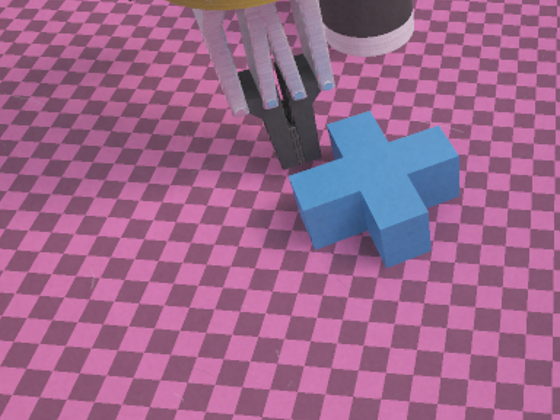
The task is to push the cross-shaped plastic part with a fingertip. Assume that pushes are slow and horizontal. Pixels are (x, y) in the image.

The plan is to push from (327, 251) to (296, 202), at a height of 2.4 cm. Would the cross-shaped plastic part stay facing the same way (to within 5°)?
No

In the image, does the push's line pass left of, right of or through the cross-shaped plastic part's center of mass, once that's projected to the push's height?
Left of it

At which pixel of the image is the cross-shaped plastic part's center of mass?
(378, 186)
